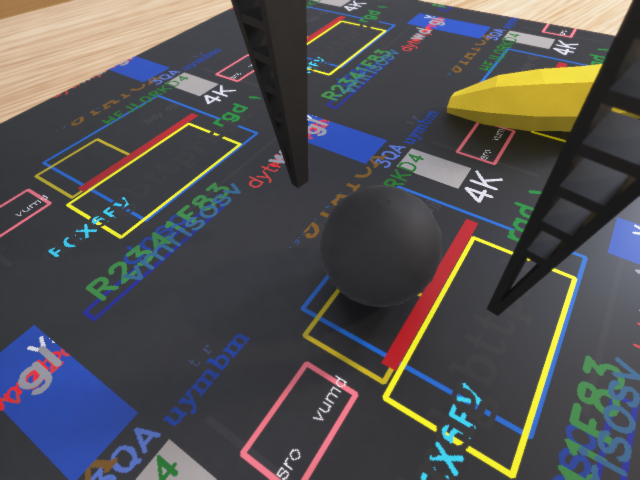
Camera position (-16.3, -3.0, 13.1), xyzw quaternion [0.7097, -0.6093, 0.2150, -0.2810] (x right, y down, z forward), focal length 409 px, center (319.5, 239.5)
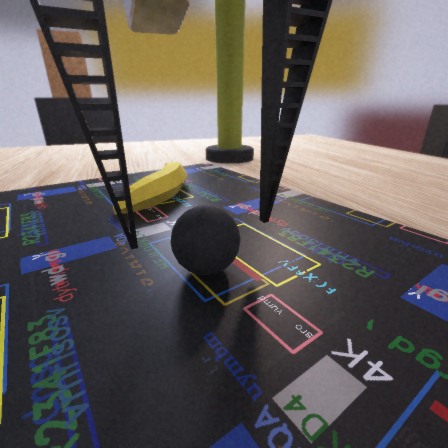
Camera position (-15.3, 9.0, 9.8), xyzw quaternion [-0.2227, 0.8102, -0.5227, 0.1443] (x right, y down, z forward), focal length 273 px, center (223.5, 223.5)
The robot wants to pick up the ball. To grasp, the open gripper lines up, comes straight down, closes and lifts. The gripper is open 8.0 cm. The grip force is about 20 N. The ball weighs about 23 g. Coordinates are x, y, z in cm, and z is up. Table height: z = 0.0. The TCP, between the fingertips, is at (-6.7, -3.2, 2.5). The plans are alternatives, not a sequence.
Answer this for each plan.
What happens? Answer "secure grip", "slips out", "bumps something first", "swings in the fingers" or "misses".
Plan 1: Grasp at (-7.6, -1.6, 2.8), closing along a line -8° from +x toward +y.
slips out
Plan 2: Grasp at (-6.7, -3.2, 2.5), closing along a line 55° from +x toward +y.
secure grip
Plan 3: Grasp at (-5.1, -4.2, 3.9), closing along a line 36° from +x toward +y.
misses
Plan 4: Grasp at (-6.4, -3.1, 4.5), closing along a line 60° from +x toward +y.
misses
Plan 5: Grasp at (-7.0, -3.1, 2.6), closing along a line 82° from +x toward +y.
secure grip
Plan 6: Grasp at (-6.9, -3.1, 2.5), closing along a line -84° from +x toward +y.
secure grip
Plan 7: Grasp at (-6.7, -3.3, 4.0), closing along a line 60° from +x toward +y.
slips out
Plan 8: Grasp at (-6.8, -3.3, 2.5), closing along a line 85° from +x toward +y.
secure grip
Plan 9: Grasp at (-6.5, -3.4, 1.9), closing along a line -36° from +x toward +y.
secure grip
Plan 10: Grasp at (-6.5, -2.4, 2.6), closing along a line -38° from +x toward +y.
secure grip
